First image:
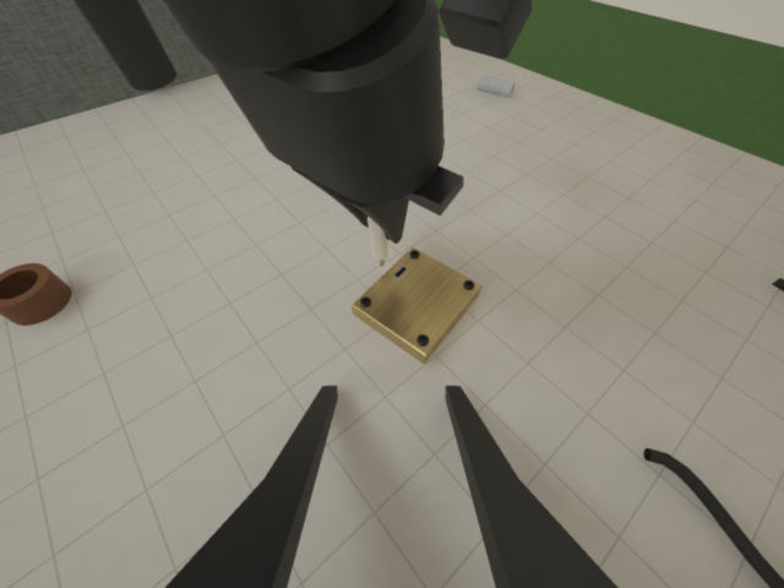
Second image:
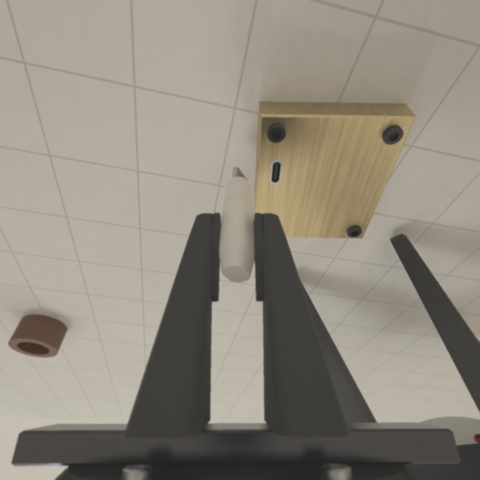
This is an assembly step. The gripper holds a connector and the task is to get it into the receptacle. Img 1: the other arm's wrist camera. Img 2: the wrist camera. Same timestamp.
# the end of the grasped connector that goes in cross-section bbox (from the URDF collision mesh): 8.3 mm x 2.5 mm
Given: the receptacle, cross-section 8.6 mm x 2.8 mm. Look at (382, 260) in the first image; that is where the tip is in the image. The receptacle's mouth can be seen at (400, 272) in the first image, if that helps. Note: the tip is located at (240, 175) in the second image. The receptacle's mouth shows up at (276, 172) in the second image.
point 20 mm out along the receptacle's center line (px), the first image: (401, 246)
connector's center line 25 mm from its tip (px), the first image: (378, 230)
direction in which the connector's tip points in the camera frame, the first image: [0.06, 0.56, 0.83]
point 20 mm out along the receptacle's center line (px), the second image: (280, 210)
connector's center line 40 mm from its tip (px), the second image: (236, 272)
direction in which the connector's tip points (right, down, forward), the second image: [0.03, -0.79, 0.62]
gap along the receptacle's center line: 1.1 mm
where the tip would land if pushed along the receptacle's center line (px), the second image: (240, 173)
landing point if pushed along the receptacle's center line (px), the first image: (382, 262)
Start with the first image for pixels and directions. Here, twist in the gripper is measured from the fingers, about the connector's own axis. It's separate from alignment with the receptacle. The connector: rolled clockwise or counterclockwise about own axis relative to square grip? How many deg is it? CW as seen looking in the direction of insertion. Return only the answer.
counterclockwise, 30°
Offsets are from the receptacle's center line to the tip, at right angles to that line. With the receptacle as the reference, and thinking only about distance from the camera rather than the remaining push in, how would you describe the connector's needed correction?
Closer to the camera
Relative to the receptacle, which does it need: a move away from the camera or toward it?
toward
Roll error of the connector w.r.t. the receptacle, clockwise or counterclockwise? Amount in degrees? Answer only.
counterclockwise, 30°
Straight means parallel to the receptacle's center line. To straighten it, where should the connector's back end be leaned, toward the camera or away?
It should be leaned away from the camera.
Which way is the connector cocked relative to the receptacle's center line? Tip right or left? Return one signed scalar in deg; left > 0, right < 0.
-4
